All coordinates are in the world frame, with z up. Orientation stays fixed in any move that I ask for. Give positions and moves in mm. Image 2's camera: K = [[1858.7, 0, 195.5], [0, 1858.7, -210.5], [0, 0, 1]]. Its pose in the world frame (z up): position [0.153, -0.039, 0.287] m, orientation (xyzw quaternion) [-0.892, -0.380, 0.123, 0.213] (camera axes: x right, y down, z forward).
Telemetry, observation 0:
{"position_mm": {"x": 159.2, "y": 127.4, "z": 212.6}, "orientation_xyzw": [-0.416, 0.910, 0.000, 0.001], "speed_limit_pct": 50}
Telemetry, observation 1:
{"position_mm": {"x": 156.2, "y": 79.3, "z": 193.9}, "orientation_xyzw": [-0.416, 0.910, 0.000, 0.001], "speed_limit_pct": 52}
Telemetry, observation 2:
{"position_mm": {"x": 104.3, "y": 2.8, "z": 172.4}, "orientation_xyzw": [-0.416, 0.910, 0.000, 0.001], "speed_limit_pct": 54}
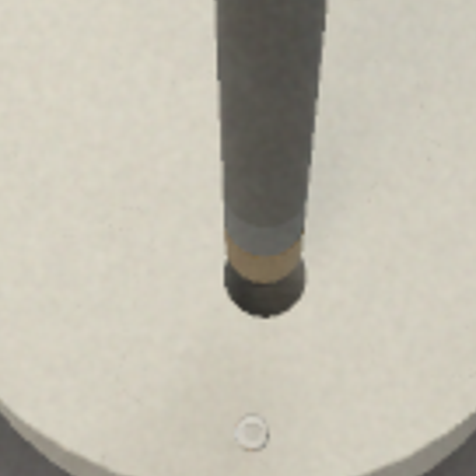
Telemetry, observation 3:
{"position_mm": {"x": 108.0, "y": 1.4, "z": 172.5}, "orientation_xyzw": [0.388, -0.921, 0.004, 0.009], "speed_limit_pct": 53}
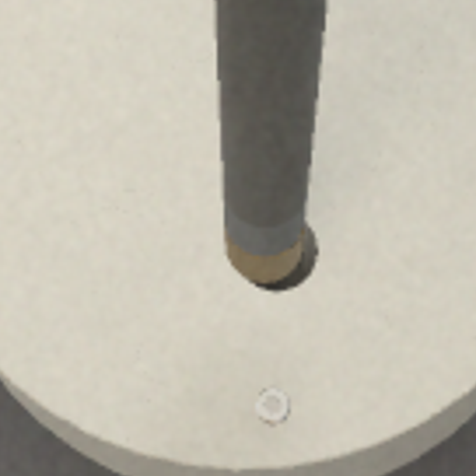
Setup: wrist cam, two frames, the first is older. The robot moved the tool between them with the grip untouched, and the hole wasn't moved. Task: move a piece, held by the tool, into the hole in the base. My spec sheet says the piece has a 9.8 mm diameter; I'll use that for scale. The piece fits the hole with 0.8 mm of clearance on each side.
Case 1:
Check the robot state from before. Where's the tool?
{"x": 108.0, "y": 1.4, "z": 172.5}
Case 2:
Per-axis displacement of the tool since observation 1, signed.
{"x": -48.2, "y": -77.9, "z": -21.4}
